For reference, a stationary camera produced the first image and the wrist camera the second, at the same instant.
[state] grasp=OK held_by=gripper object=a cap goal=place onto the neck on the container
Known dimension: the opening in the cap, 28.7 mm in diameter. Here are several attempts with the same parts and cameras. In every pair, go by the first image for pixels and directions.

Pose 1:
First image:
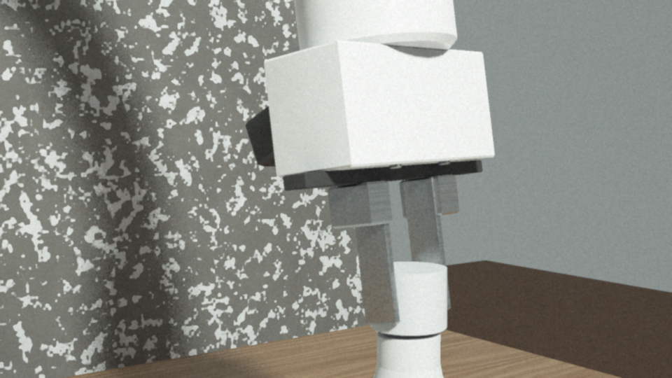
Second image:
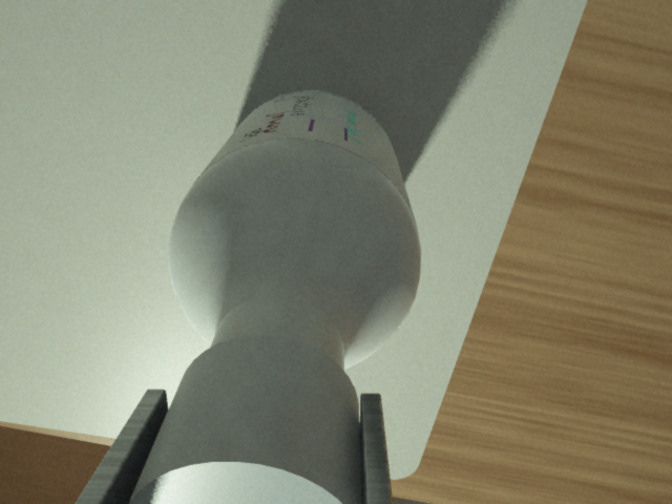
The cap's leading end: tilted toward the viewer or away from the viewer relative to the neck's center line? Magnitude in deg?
0°

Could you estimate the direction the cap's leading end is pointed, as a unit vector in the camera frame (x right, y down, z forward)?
[0.01, 1.00, 0.08]

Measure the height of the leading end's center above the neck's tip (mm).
2.6 mm

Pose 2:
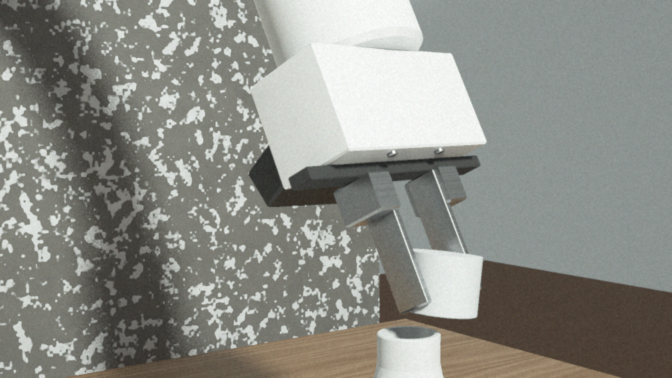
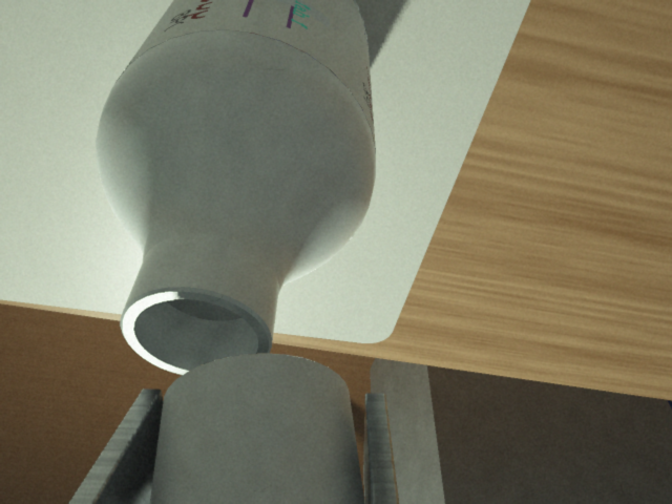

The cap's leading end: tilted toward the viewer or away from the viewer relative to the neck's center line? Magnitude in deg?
Toward, 5°

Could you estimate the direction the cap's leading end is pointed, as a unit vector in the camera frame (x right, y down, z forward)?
[-0.10, 0.99, 0.00]

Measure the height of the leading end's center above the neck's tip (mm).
8.1 mm

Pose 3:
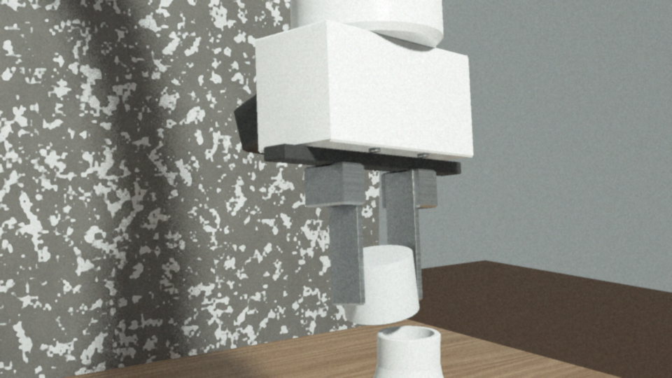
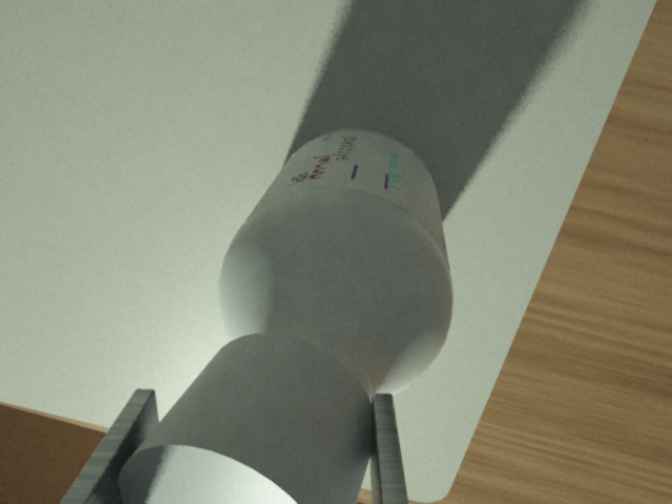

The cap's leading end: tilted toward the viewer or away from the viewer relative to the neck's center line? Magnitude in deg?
Away, 7°

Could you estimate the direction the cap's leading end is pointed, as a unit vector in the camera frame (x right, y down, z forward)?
[0.13, 0.97, 0.19]

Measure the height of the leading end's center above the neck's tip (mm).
7.3 mm

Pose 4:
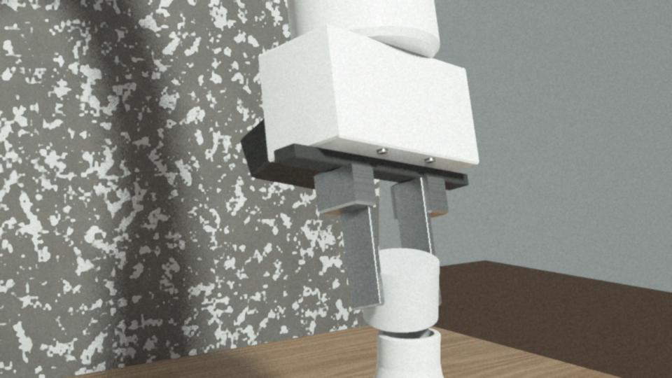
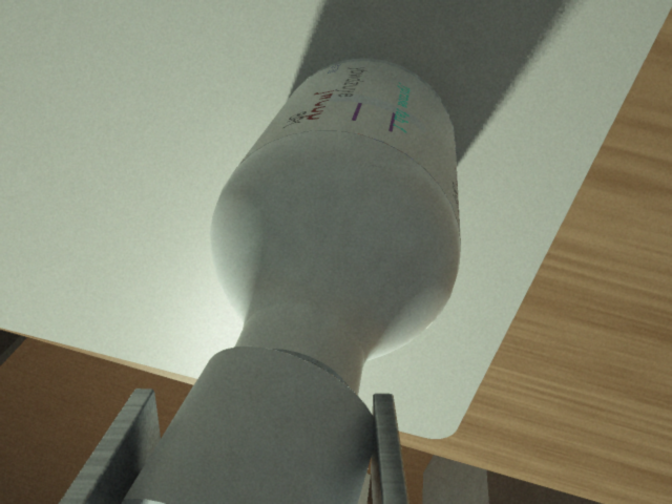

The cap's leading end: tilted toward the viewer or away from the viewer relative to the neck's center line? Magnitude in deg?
Away, 12°

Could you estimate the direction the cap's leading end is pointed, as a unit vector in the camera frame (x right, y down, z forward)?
[0.01, 0.96, 0.28]

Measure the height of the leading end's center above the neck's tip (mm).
5.8 mm

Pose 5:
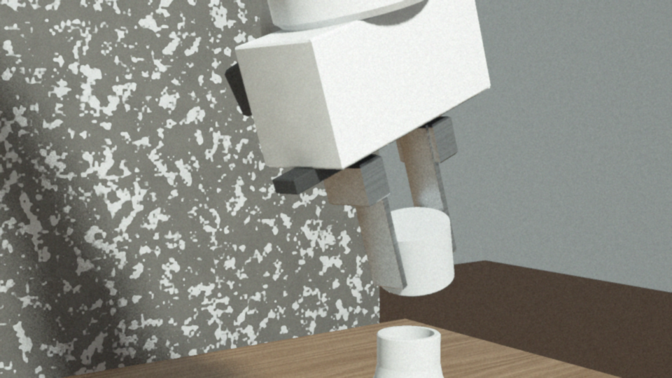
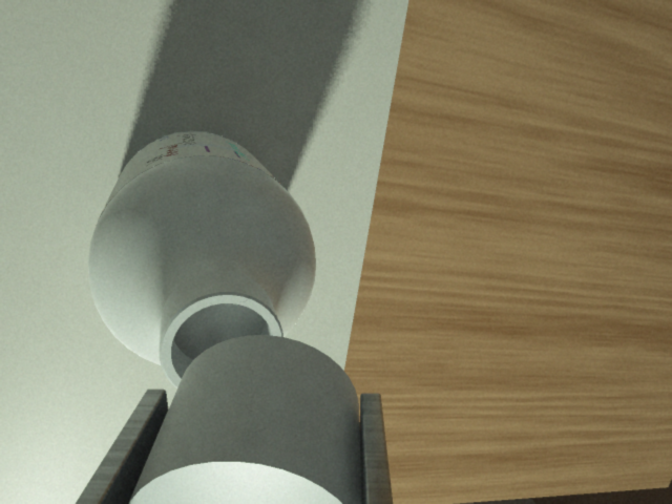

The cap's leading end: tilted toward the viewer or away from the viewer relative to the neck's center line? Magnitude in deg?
Away, 19°

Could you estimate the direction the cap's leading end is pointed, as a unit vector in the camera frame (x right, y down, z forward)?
[0.12, 0.91, 0.39]

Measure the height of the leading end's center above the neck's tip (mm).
23.4 mm
